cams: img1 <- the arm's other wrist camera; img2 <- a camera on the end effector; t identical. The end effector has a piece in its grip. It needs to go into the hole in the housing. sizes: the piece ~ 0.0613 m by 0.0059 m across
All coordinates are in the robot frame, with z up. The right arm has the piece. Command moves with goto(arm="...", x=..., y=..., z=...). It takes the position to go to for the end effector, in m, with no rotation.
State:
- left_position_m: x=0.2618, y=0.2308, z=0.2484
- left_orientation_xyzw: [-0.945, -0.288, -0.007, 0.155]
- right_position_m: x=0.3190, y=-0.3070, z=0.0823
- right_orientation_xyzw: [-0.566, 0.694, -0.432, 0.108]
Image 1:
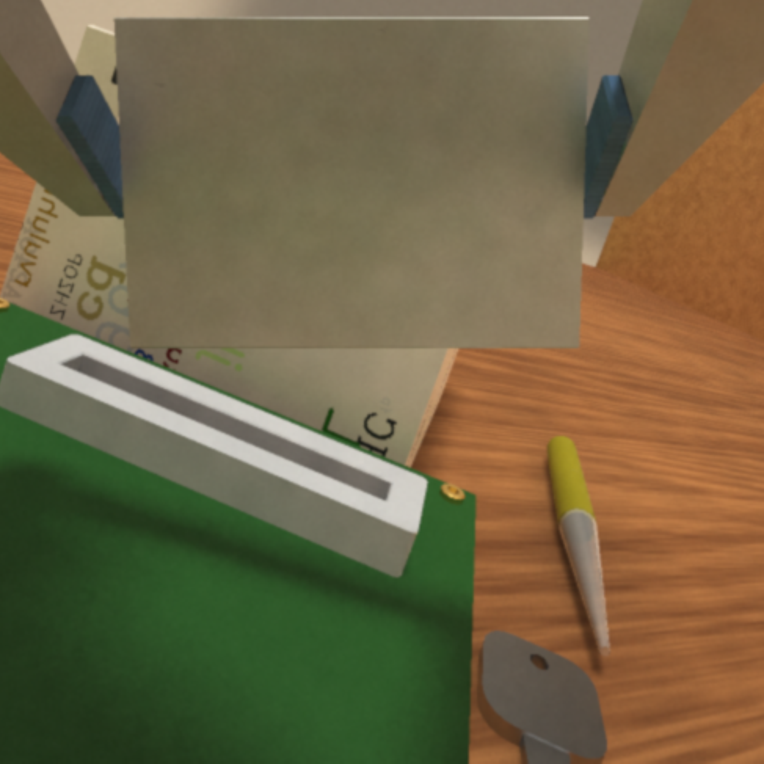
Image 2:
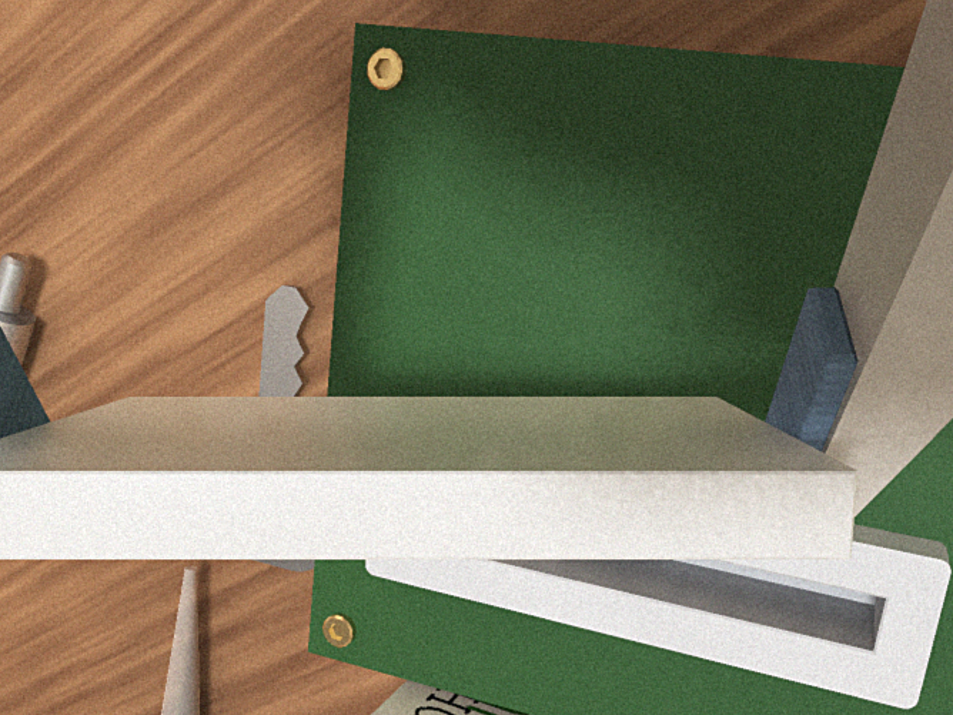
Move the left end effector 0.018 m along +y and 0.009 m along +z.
goto(arm="left", x=0.2618, y=0.2488, z=0.2574)

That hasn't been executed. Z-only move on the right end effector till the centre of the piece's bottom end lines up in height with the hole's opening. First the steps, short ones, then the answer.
Now at x=0.3190, y=-0.3070, z=0.0823
Move by x=0.0000, y=0.0000, z=-0.0285
x: 0.3190 + 0.0000 = 0.3190
y: -0.3070 + 0.0000 = -0.3070
z: 0.0823 - 0.0285 = 0.0538
Answer: goto(arm="right", x=0.3190, y=-0.3070, z=0.0538)
